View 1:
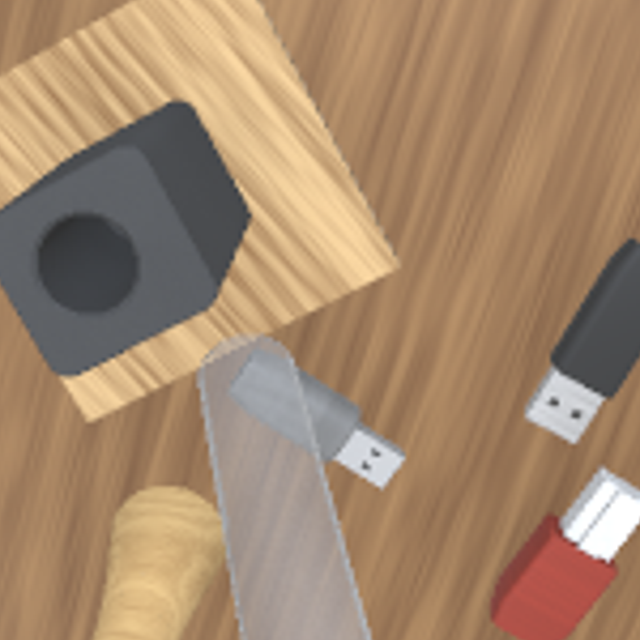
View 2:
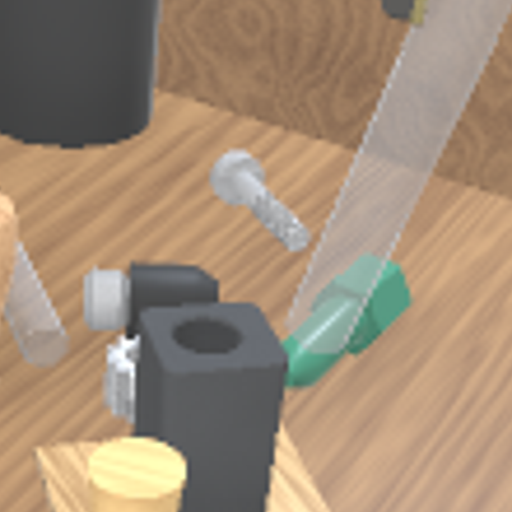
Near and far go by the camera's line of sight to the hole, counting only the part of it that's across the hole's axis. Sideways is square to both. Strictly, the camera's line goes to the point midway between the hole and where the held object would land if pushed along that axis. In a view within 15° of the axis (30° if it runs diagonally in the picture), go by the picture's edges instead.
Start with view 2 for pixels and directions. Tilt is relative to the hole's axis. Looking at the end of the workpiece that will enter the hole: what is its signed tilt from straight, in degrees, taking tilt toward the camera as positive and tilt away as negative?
-15.8°
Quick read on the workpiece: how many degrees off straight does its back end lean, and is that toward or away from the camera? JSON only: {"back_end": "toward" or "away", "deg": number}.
{"back_end": "toward", "deg": 15.8}
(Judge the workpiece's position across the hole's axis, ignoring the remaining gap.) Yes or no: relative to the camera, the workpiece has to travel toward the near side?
No
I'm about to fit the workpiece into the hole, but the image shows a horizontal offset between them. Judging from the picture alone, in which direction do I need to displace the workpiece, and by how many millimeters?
Left, 24.9 mm.
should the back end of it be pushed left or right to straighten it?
left
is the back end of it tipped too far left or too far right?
right
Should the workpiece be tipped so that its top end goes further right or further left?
left
